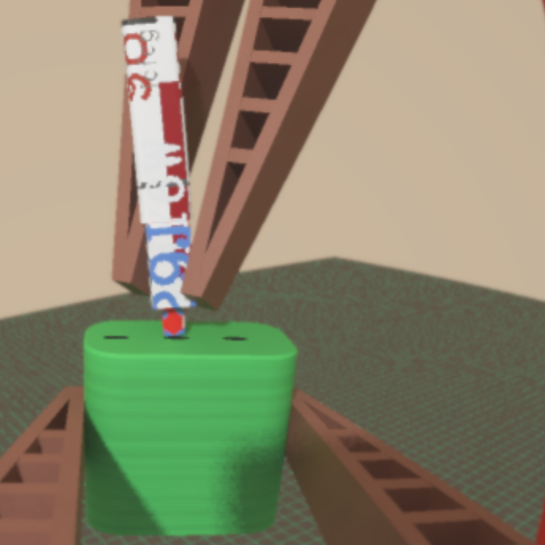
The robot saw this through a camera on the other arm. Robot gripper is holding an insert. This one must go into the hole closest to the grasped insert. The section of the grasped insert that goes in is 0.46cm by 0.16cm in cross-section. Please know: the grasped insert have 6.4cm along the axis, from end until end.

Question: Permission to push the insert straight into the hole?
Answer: No. Swing the insert's rear end 5.8° right, pivoting on its tip. Shift the insert 1 mm closer to the camera. Then slide it straight in.
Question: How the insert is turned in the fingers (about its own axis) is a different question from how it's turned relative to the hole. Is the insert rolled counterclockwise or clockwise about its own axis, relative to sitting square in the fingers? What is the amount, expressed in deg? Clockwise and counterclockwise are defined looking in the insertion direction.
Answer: Can't tell exactly from this view: somewhere between 9.0° counterclockwise and 42.0° counterclockwise. A closer look or another angle would help.
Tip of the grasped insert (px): [174, 334]
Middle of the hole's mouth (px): [176, 337]
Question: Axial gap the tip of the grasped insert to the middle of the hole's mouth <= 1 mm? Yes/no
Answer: Yes
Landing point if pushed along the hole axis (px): [174, 335]
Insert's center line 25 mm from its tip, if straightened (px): [178, 213]
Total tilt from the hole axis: 5.8°
